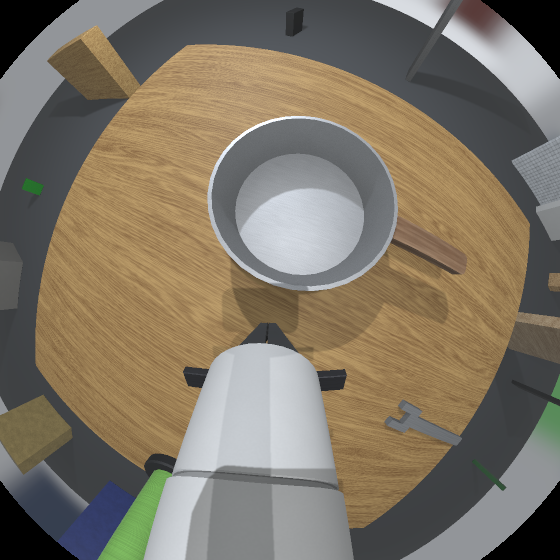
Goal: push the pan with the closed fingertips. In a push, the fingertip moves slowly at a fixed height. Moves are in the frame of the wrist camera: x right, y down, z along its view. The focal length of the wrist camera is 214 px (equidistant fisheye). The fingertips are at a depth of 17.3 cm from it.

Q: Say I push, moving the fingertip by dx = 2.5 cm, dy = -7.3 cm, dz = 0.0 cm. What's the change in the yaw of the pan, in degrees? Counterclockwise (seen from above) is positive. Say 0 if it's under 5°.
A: 0

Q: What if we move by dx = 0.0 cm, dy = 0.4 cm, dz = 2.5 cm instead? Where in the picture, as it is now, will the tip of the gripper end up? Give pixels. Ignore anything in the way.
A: (269, 323)

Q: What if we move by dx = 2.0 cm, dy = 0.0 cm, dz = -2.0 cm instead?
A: (294, 330)

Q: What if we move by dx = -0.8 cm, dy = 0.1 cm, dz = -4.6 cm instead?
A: (251, 342)

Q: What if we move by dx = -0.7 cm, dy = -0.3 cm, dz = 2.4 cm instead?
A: (261, 316)

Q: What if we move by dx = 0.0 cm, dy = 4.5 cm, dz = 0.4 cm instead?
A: (269, 372)
